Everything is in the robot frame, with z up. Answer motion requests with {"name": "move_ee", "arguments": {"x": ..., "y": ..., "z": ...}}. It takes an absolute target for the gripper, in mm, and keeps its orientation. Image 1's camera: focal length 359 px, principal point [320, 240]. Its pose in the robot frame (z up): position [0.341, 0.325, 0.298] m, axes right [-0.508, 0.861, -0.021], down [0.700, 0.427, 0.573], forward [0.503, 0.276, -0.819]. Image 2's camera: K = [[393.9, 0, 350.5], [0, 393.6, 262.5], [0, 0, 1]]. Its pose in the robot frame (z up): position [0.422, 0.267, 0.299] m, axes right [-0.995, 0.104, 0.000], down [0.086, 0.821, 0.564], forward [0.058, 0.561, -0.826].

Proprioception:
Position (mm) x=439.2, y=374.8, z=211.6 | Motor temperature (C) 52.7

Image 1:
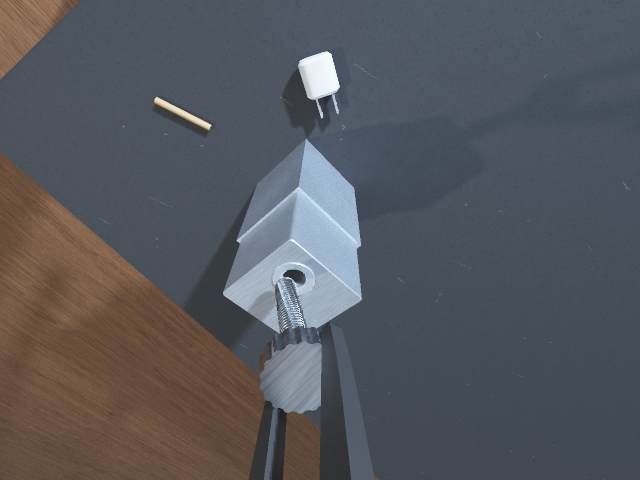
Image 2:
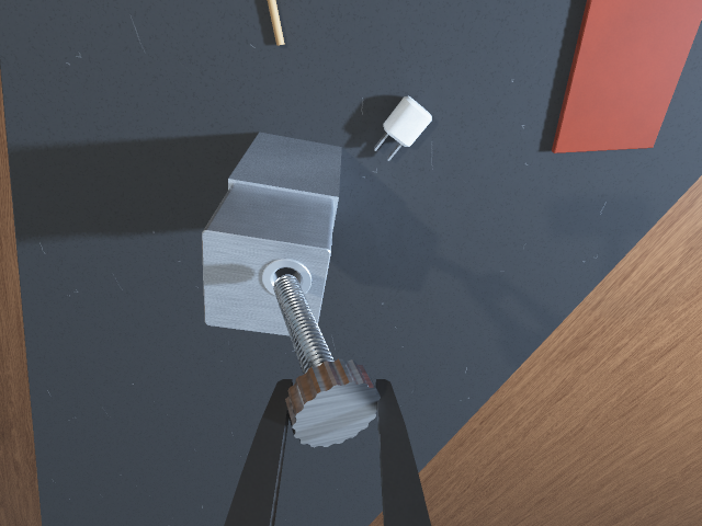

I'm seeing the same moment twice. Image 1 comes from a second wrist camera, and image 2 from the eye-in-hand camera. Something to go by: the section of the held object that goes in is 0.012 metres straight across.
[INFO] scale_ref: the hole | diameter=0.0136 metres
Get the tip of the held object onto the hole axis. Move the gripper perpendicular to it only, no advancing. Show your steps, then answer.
Now at x=439.2, y=374.8, z=211.6
Move by x=1.9, y=4.9, z=0.0
x: 439.2 + 1.9 = 441.1
y: 374.8 + 4.9 = 379.7
z: 211.6 + 0.0 = 211.6
Answer: {"name": "move_ee", "arguments": {"x": 441.1, "y": 379.7, "z": 211.6}}
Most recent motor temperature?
52.7 C
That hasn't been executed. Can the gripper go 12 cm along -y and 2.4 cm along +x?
{"name": "move_ee", "arguments": {"x": 463.2, "y": 254.8, "z": 211.6}}
